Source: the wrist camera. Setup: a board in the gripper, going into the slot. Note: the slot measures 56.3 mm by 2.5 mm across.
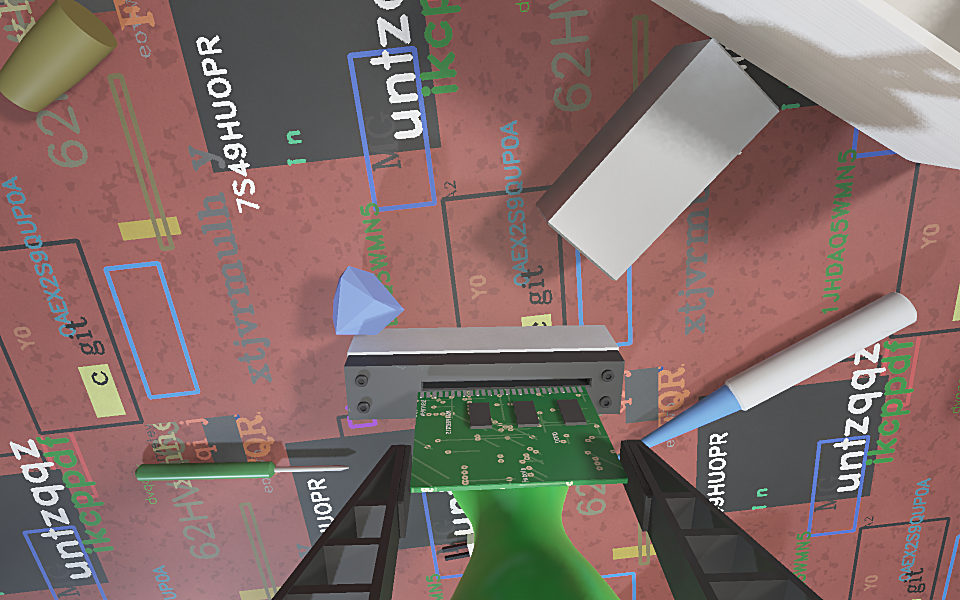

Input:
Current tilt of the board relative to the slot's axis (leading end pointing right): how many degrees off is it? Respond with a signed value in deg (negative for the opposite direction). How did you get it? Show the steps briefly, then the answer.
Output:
Leading end at (501, 390)
30 mm back along its center line: (512, 443)
If it were straight, that would be at (510, 443)
The difference has a component of 2.0 px right
At about 3.53 px/mm, that's 2.0 / 3.53 = 0.6 mm
Its back end leans asin(0.6 / 30) = 1° that way, so its leading end points left
So: -1
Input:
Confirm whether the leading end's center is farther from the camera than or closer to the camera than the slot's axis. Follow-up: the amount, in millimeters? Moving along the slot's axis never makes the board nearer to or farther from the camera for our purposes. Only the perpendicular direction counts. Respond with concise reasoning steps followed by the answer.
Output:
Leading end at (501, 390), slot at (506, 384)
Gap along the axis ≈ 2.7 mm
Pushed straight in, it lands at (501, 387)
Its miss has a component of 1.7 px farther from the camera
Scale that way ≈ 2.63 px/mm
Offset = 1.7 / 2.63 = 0.6 mm
So: Farther, 0.6 mm
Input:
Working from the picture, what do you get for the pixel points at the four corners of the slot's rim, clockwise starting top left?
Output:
(422, 382), (590, 379), (589, 385), (422, 389)
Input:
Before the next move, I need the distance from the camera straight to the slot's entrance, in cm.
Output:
19.6 cm
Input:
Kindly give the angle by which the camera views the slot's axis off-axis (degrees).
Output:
29°
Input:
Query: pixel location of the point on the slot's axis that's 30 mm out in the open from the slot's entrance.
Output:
(515, 434)
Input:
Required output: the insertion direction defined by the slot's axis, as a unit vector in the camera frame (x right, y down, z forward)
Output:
[-0.04, -0.34, 0.94]
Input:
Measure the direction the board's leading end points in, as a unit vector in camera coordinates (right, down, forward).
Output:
[-0.06, -0.35, 0.94]
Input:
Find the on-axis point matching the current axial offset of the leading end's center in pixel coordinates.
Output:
(507, 388)
